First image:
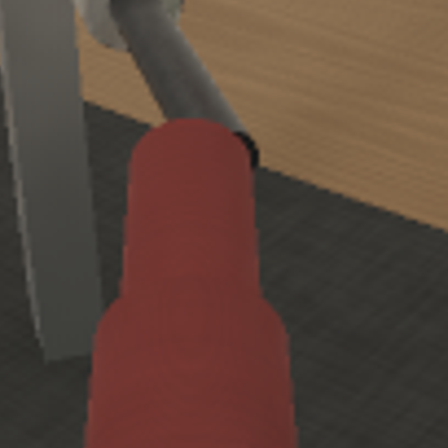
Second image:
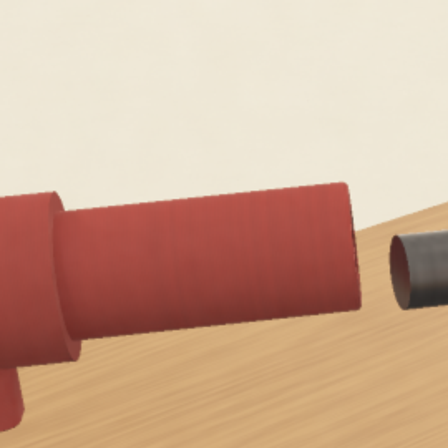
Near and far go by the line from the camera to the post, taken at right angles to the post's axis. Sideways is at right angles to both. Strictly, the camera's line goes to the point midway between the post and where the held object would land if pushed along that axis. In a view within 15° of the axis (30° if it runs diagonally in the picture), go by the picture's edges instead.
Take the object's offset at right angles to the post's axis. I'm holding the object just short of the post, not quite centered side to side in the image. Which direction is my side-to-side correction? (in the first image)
Rightward.
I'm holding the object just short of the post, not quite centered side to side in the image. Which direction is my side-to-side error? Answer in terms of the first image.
Leftward.
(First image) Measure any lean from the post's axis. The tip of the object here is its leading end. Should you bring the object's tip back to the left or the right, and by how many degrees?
The left, 15°
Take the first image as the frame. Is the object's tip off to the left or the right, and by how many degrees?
The right, 15°
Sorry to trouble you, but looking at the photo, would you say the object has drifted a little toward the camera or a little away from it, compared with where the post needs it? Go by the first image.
toward
